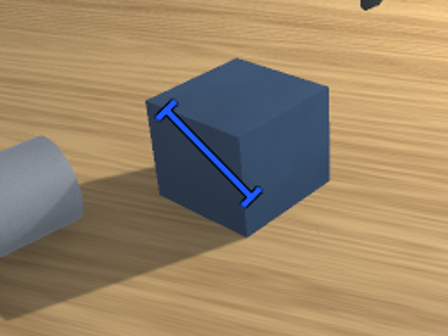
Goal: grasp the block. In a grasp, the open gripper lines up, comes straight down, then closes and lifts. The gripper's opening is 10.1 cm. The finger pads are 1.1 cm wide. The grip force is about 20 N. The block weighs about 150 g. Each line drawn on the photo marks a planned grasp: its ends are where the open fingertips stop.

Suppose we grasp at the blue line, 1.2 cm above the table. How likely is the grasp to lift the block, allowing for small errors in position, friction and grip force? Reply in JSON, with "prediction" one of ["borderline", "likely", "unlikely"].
{"prediction": "unlikely"}
